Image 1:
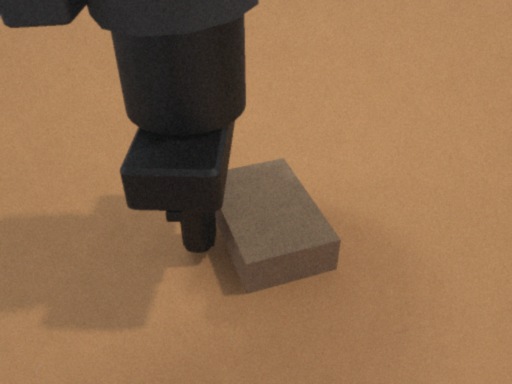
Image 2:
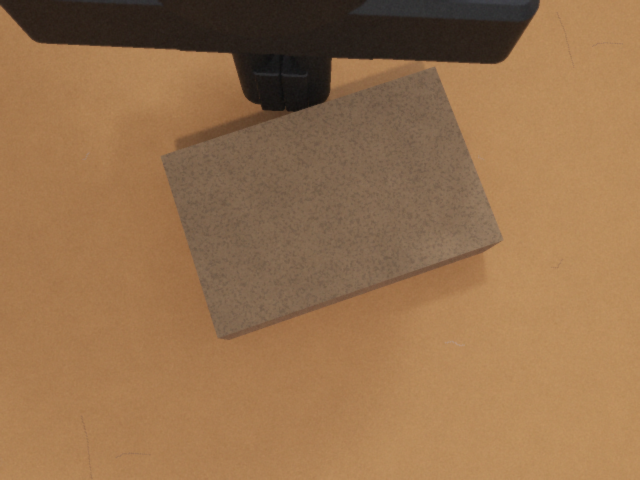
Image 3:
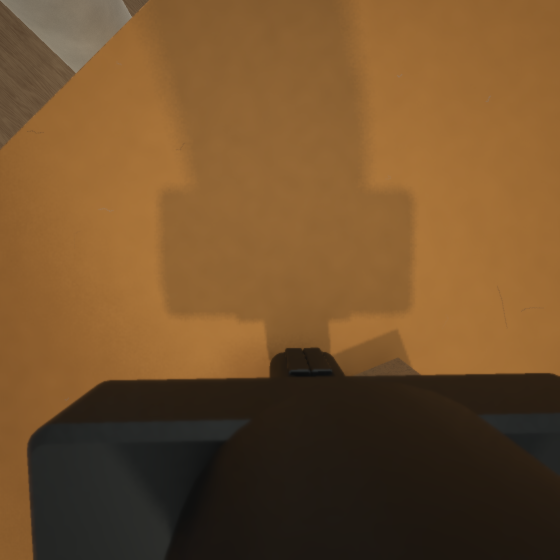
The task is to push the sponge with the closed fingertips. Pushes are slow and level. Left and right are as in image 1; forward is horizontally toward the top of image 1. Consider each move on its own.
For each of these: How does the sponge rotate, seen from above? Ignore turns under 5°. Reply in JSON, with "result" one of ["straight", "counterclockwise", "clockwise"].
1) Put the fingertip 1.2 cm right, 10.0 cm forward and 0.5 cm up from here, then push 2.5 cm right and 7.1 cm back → {"result": "straight"}
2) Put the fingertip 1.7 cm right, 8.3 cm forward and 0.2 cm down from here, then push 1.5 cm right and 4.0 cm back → {"result": "straight"}
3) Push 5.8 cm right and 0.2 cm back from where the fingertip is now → {"result": "counterclockwise"}
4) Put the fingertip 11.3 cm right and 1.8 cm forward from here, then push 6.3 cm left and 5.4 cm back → {"result": "clockwise"}
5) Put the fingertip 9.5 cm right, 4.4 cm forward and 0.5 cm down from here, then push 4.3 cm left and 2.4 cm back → {"result": "straight"}
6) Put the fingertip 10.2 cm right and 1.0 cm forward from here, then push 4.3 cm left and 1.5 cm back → {"result": "clockwise"}
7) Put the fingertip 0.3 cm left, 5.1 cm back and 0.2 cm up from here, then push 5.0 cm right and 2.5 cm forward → {"result": "counterclockwise"}
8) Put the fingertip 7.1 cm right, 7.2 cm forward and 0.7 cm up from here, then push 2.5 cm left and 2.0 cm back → {"result": "counterclockwise"}
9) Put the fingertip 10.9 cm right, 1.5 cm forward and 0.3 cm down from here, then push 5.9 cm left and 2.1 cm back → {"result": "clockwise"}
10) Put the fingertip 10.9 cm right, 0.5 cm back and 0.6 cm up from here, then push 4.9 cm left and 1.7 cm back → {"result": "clockwise"}
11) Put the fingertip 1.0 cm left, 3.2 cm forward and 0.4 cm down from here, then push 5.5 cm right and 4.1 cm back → {"result": "counterclockwise"}
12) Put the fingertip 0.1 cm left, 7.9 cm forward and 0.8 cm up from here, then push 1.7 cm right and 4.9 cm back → {"result": "counterclockwise"}
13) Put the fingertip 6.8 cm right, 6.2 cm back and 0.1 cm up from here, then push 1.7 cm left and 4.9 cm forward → {"result": "straight"}
